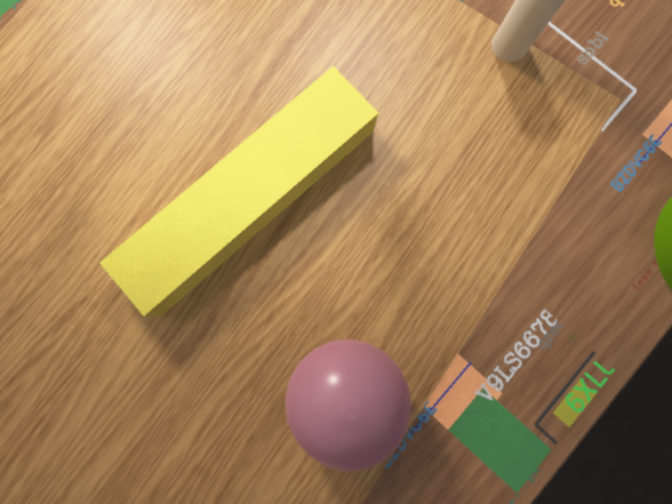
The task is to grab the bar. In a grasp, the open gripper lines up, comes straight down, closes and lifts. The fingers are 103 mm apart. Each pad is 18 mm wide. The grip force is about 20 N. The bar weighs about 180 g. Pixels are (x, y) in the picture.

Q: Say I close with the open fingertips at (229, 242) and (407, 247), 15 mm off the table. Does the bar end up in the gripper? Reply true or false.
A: false
